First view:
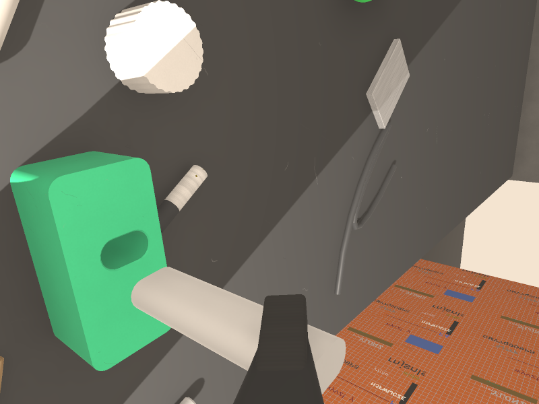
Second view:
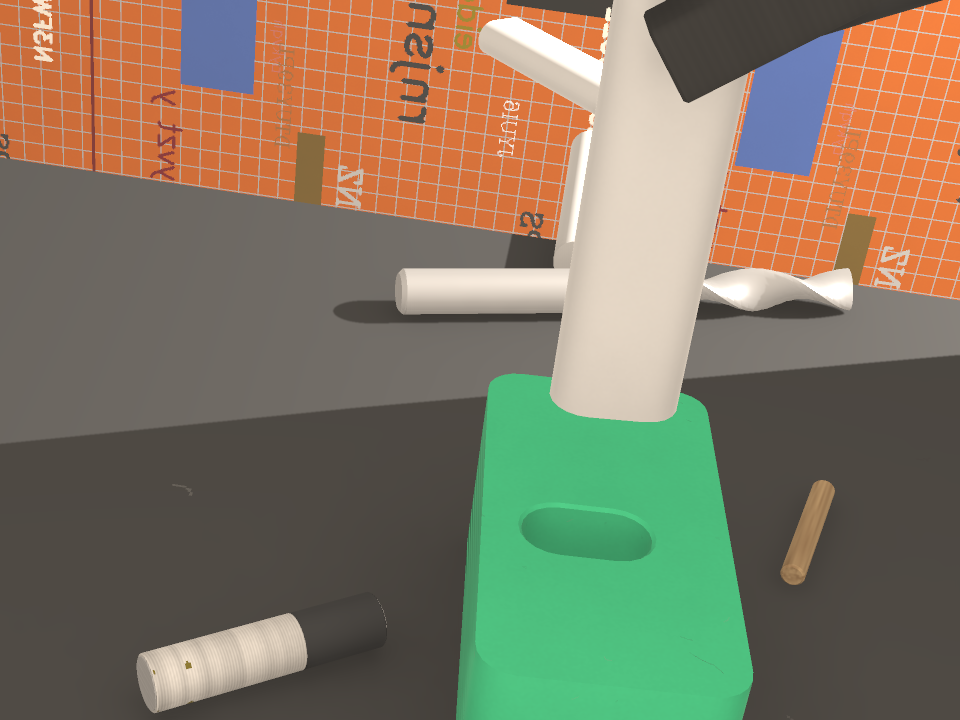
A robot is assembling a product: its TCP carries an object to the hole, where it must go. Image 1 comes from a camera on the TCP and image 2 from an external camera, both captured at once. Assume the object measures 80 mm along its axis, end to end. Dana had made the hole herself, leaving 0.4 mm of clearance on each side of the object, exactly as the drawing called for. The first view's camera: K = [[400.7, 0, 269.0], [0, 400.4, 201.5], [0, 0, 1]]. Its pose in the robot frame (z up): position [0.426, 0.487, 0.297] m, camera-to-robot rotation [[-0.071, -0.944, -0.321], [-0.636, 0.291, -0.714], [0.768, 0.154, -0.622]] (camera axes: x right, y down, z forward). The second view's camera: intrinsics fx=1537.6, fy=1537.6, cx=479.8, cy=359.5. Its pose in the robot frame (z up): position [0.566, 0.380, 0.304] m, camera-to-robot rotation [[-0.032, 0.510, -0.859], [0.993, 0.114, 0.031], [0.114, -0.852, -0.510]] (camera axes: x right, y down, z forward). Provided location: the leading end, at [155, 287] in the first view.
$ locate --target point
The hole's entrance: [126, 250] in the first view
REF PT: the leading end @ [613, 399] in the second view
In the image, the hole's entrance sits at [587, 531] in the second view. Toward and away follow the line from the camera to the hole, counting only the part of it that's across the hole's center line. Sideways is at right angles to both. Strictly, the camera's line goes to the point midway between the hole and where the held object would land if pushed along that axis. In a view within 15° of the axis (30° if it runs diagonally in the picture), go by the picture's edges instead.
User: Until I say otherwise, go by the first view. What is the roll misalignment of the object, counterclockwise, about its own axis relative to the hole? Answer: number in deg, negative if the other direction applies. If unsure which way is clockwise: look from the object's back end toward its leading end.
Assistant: 3
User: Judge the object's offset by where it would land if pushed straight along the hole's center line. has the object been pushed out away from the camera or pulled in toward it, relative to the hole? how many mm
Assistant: pushed out away from the camera, 6 mm
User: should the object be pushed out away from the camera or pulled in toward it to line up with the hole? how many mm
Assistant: pulled in toward the camera, 6 mm
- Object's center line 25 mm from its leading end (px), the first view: [195, 307]
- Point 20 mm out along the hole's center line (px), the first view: [154, 261]
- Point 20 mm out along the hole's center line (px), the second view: [605, 433]
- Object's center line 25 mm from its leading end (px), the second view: [637, 268]
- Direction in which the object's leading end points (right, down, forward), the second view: [-0.11, 0.85, 0.51]
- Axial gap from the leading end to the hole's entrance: 20 mm
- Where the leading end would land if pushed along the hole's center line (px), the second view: [595, 495]
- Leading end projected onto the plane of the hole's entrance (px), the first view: [127, 274]
